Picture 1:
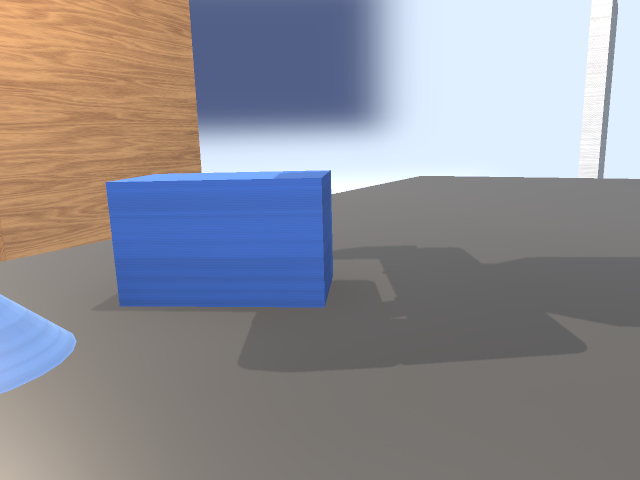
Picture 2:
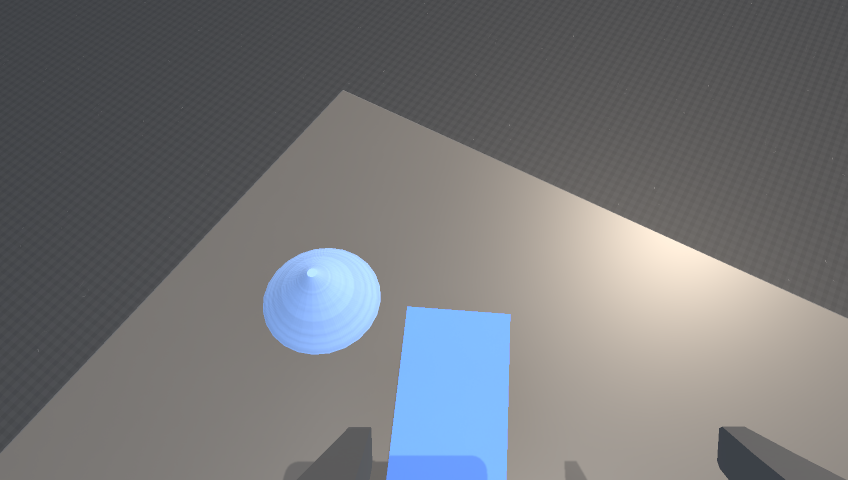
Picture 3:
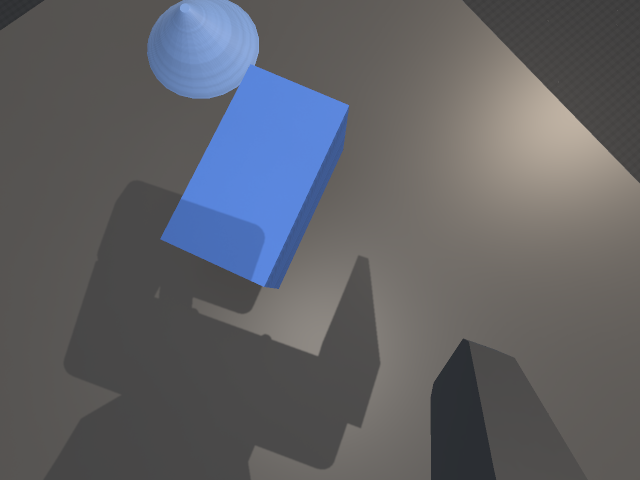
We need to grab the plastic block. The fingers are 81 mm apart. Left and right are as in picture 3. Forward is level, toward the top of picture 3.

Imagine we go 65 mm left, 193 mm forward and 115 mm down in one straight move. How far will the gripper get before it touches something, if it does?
All the way
